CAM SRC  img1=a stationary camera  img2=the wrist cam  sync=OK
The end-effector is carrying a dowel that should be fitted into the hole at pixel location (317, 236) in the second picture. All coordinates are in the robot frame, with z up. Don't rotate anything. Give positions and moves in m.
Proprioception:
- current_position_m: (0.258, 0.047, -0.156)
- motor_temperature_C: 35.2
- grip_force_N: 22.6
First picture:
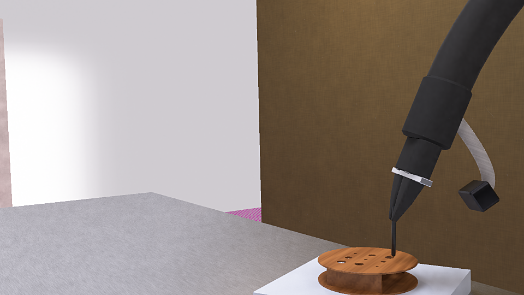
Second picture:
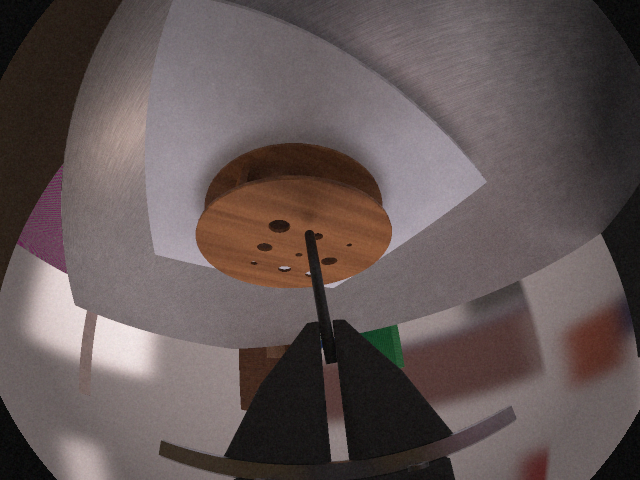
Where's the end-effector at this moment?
(0.258, 0.047, -0.156)
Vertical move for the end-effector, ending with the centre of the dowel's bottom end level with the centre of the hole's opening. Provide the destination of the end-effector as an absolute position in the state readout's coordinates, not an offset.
(0.258, 0.047, -0.160)
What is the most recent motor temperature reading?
35.2 C
